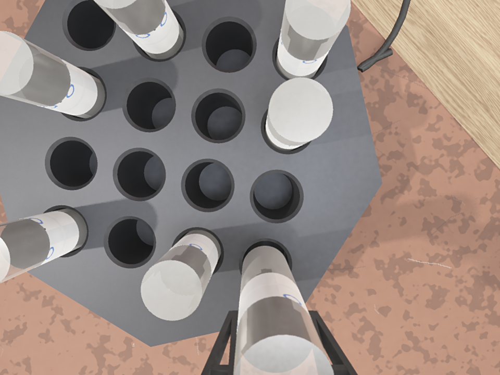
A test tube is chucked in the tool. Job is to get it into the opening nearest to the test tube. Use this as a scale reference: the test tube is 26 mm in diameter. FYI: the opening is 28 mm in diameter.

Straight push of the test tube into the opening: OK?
Yes. It's lined up and straight, so push it straight in.
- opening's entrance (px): (265, 264)
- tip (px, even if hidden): (264, 267)
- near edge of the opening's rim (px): (264, 241)
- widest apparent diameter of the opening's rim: 47 px
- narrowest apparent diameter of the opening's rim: 46 px
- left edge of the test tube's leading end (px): (244, 269)
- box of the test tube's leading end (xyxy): [244, 247, 285, 287]
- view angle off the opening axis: 15°
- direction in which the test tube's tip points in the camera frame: [0.00, -0.03, 1.00]
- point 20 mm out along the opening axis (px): (266, 274)
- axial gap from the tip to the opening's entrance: 7 mm
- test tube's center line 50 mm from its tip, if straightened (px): (266, 299)
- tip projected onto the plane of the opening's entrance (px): (264, 264)
